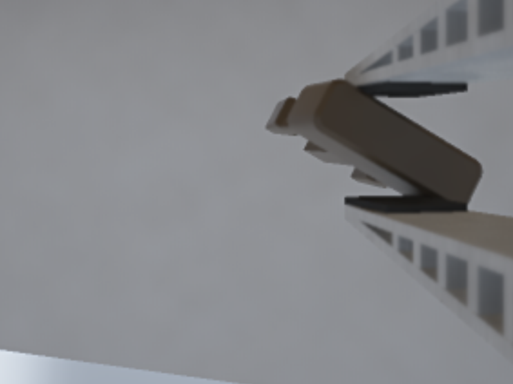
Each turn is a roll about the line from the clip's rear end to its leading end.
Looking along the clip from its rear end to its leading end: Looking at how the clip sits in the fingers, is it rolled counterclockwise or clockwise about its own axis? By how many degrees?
clockwise, 29 deg

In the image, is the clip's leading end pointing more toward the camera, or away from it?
away

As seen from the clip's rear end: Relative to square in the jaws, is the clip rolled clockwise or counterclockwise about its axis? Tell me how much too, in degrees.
clockwise, 29 deg

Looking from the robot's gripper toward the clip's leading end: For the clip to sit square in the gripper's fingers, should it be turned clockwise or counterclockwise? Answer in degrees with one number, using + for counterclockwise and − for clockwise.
29

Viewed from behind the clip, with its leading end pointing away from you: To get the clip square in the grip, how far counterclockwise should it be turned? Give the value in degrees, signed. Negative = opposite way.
29
